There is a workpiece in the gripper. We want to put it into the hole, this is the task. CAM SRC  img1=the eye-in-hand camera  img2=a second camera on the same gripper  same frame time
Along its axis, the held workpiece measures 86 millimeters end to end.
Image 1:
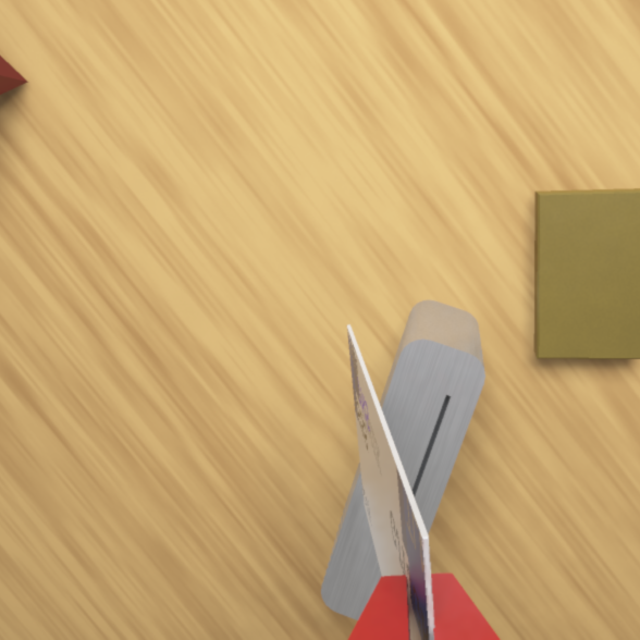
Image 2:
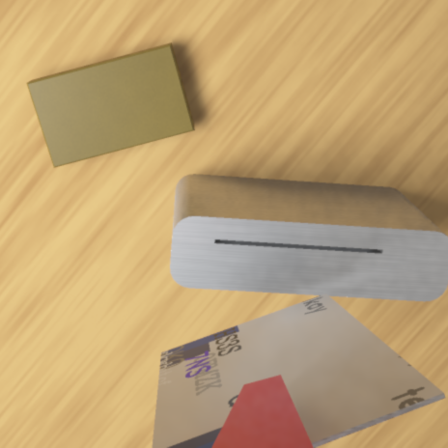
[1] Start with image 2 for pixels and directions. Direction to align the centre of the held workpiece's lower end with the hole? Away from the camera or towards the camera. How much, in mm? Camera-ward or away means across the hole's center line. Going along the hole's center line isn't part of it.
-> Towards, 15 mm

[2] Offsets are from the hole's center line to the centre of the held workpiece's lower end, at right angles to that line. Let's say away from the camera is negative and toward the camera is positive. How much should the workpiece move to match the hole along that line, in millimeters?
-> +15 mm

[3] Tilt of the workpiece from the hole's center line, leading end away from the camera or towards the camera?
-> Away

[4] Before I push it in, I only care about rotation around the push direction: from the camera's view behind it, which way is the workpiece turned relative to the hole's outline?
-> Counterclockwise

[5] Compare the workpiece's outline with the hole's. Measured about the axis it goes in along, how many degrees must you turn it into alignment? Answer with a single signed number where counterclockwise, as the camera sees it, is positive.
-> -22 degrees

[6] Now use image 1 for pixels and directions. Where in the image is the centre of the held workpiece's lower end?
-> [357, 417]

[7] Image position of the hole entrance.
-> [418, 479]

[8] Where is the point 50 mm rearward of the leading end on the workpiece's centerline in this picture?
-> [391, 536]

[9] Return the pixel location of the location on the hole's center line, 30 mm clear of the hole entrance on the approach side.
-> [412, 540]

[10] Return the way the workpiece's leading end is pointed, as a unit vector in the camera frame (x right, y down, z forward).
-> [-0.13, -0.25, 0.96]

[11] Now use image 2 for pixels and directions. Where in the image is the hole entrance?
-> [299, 246]

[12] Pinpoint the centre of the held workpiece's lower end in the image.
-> [245, 323]

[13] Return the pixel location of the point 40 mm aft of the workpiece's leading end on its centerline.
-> [262, 364]

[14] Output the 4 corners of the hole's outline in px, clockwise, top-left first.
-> [217, 239], [380, 249], [379, 253], [217, 243]

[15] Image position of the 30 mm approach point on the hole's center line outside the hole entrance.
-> [318, 291]

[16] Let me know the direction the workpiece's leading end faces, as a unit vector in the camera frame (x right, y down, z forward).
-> [-0.06, 0.11, 0.99]

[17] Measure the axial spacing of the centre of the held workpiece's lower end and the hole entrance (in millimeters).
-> 10 mm

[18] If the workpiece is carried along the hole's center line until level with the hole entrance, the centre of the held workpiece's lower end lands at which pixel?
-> [242, 307]

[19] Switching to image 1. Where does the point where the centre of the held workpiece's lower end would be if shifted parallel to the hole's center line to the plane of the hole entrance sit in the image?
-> [361, 403]
